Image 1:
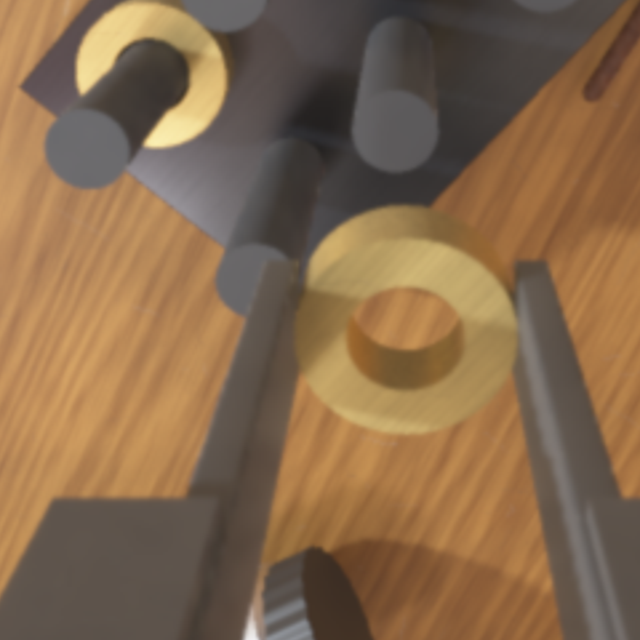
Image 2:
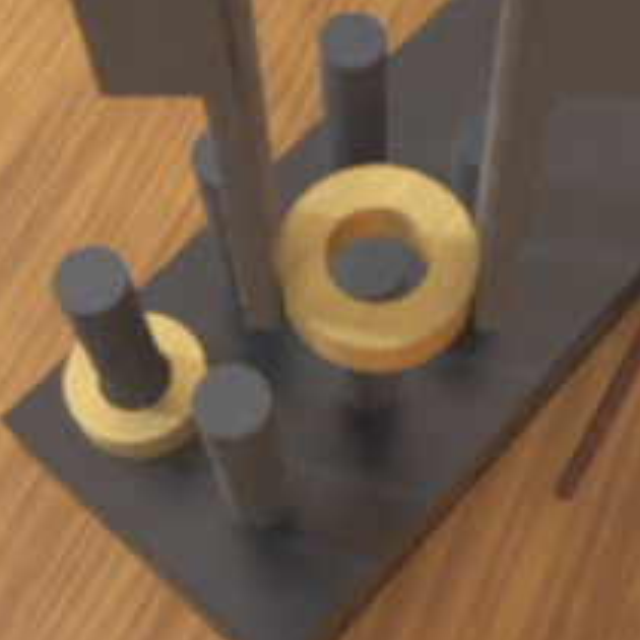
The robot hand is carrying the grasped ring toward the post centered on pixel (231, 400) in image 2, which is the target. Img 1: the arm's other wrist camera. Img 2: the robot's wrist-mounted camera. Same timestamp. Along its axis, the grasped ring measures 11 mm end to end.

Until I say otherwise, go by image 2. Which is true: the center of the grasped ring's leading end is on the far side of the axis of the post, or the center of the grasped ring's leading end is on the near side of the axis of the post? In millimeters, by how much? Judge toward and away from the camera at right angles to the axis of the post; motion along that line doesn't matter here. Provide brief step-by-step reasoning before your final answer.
Image 2: leading end at [378, 282], post at [231, 400]
Image 1: leading end at [406, 300], post at [256, 282]
Let g be the gap along the axis, d the offset away from image 2's camera, and s the offset to the right in image 2
s ≈ 28.3 mm
In image 2 it looks 11.8 mm out along the axis: 0.39 g + 0.91 d - 0.15 s = 11.8
In image 1 it looks -3.6 mm out along the axis: 0.46 g - 0.79 d - 0.4 s = -3.6
Solving: g = 27.1 mm, d = 6.0 mm
Answer: Far side, 6.0 mm
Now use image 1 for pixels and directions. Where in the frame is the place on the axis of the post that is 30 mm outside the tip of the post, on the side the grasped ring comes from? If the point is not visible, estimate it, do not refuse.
[228, 370]
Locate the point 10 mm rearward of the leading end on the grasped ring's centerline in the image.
[405, 336]
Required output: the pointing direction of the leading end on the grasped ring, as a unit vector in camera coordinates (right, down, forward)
[0.01, -0.32, 0.95]
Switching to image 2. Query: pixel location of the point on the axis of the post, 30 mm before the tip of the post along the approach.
[210, 331]
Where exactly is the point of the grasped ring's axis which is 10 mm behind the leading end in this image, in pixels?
[377, 256]
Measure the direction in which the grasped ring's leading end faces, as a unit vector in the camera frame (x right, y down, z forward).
[0.01, 0.37, 0.93]
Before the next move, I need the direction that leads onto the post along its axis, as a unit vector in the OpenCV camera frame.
[0.00, 0.42, 0.91]
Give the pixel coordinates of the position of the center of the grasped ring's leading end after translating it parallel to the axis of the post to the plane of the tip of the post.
[378, 348]
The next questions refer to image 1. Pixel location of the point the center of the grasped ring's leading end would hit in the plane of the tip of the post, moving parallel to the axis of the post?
[407, 228]
